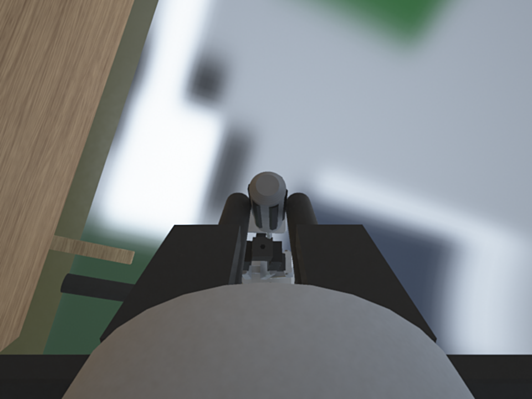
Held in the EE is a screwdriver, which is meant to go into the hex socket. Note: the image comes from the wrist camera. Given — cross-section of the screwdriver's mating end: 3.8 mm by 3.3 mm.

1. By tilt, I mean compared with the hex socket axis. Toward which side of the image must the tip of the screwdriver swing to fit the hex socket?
Left
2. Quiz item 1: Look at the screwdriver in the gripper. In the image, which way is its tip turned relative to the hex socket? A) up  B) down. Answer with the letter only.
B
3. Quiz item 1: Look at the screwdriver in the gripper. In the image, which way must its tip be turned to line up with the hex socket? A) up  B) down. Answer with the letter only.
A
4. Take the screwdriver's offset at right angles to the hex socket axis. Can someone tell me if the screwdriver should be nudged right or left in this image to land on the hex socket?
It should be nudged left.
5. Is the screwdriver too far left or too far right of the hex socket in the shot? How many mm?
Right, 2.2 mm
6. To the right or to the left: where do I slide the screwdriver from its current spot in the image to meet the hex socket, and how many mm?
To the left, 2.2 mm
